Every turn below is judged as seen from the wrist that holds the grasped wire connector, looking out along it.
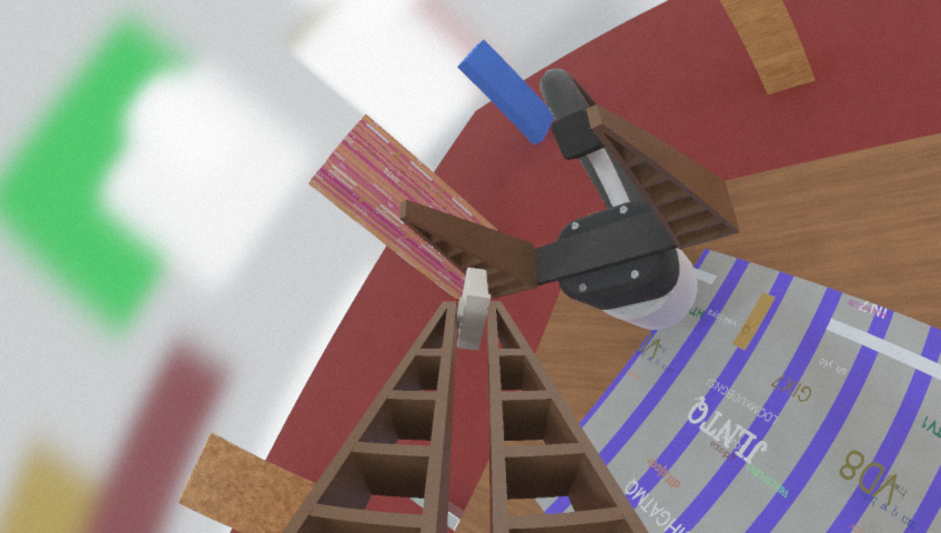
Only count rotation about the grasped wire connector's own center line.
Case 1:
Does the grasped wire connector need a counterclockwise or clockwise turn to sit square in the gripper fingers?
Counterclockwise
